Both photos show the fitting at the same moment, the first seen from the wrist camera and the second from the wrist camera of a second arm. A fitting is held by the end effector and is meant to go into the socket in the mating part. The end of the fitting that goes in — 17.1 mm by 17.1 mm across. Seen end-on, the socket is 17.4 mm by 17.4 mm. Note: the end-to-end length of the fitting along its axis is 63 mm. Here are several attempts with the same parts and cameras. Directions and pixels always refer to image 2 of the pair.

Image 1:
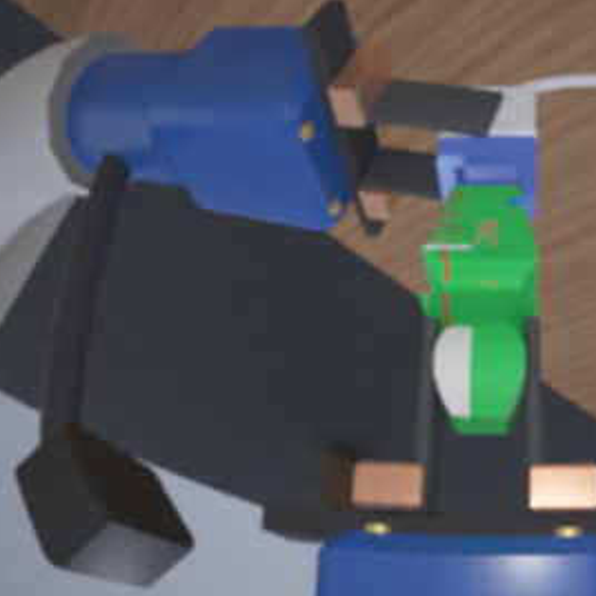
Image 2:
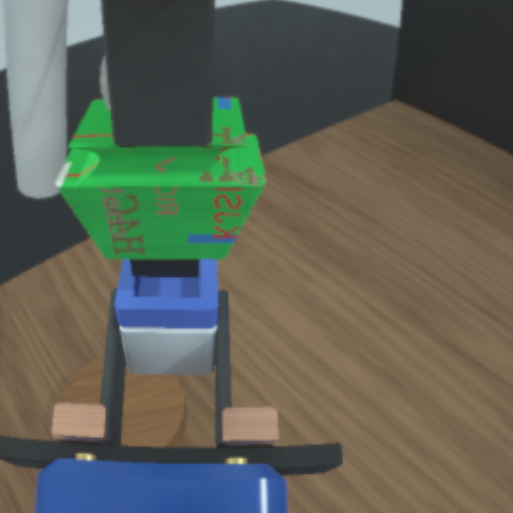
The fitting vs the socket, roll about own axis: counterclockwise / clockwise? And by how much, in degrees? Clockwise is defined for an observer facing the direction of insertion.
0°
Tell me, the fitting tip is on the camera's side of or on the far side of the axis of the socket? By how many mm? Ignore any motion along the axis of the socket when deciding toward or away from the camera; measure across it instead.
0.0 mm
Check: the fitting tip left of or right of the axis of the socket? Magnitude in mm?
0.0 mm
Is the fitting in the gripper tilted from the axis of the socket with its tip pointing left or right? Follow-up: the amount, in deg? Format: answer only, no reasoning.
0°

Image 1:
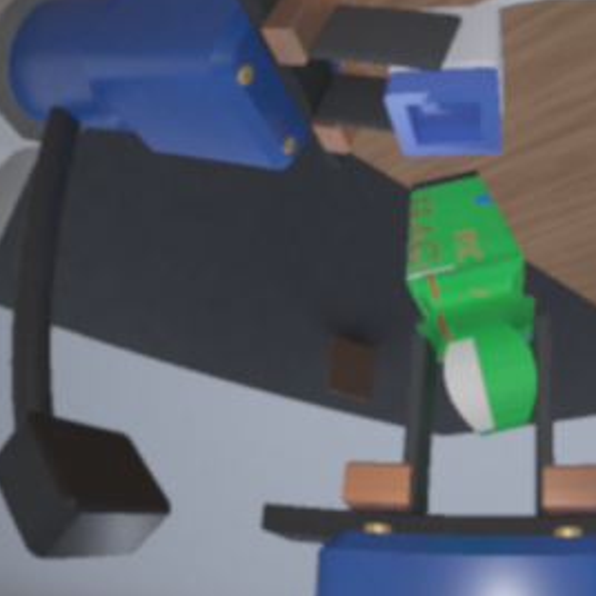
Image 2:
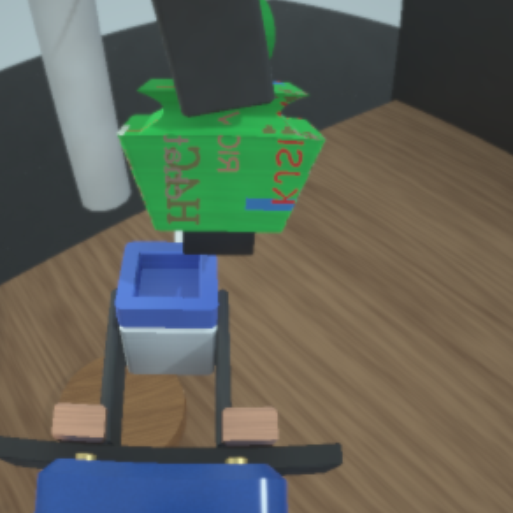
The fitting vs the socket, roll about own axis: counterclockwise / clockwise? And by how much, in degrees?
clockwise, 1°
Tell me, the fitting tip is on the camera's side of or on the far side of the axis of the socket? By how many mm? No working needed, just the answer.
camera's side, 0.9 mm
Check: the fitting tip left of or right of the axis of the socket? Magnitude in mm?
right, 13.1 mm
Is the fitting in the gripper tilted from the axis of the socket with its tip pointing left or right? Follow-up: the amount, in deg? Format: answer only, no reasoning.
0°

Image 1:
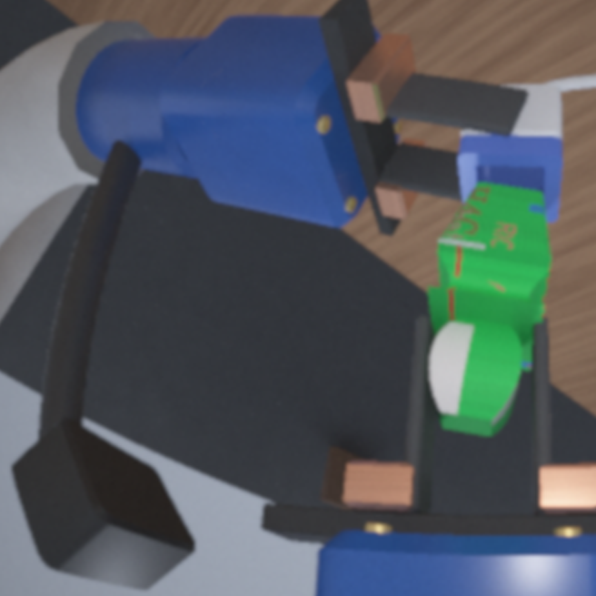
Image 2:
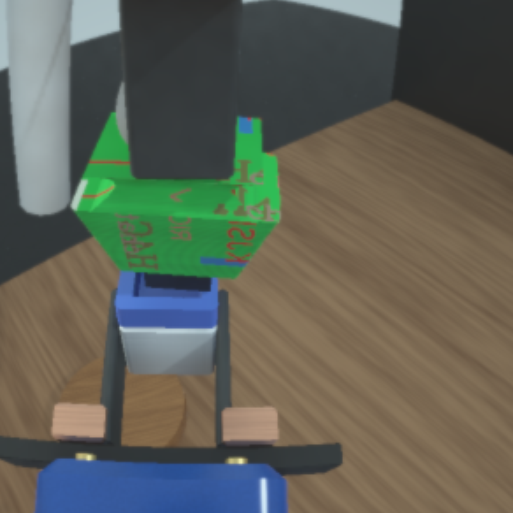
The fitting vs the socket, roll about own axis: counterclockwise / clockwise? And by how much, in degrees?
clockwise, 4°
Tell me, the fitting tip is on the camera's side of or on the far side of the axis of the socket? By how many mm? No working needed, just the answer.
camera's side, 0.3 mm
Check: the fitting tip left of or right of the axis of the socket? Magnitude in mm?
right, 3.6 mm
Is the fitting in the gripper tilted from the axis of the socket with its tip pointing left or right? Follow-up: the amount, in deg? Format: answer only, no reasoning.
0°
